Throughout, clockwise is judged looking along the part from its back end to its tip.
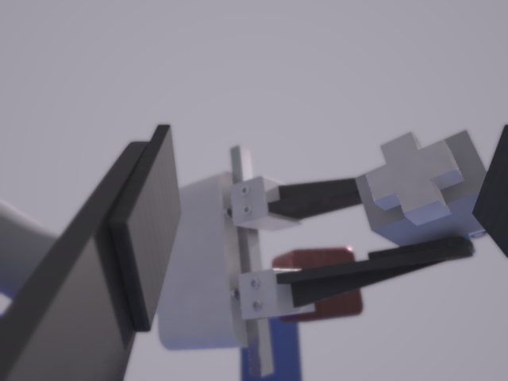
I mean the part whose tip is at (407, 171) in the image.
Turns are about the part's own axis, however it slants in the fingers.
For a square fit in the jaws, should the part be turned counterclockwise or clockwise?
counterclockwise

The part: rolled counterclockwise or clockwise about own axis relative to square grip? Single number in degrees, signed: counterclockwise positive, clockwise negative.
-8
